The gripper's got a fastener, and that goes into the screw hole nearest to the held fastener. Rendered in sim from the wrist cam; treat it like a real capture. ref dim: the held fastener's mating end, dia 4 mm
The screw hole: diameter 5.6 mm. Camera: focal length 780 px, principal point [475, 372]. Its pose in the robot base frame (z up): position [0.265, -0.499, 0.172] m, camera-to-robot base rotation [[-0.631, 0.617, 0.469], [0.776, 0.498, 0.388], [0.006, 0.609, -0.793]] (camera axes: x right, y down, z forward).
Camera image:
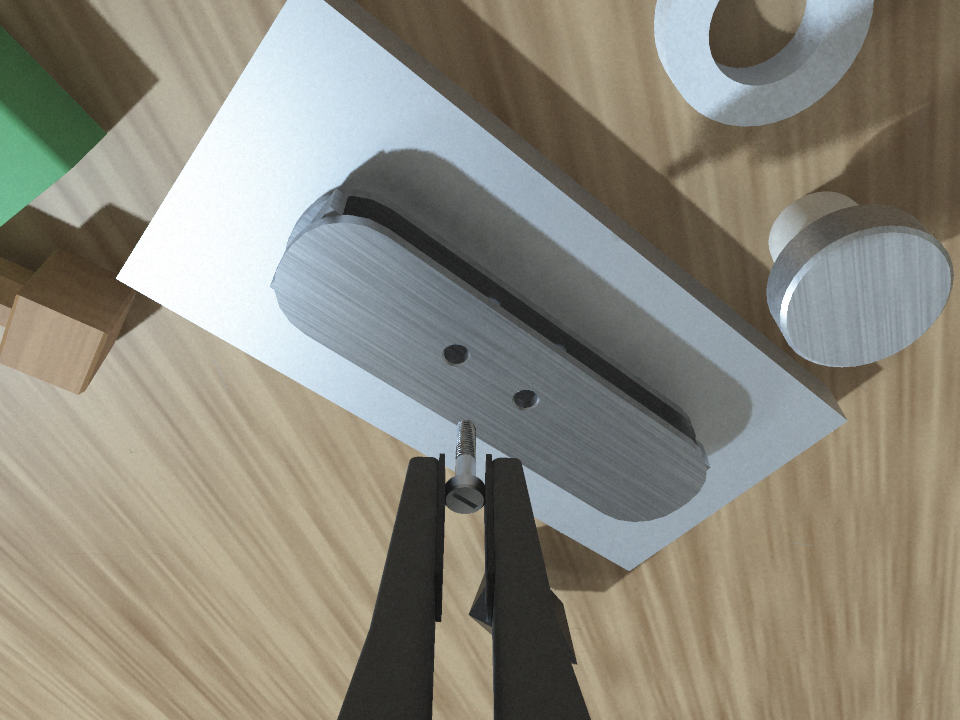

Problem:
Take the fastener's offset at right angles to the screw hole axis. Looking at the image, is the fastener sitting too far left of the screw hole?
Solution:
No
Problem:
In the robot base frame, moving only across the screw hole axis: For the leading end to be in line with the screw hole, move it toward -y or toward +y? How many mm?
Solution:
-y, 1.5 mm
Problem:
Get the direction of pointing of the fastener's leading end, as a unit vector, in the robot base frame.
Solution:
[0.01, 0.02, -1.00]
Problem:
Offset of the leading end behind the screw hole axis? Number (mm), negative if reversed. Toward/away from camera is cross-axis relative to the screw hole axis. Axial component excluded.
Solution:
-0.5
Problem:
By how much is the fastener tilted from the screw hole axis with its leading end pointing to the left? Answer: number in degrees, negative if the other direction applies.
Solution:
-0.5
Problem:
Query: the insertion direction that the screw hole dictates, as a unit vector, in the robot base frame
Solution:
[0.00, 0.00, -1.00]
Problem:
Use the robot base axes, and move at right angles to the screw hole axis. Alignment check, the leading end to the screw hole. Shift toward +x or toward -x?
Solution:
+x
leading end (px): [466, 426]
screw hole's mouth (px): [456, 355]
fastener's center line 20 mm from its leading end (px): [464, 498]
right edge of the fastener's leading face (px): [476, 427]
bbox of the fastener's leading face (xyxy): [456, 419, 476, 434]
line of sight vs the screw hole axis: 36.3°
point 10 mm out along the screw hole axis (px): [455, 382]
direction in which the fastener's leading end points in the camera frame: [0.00, -0.59, 0.81]
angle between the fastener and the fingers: 2.5°
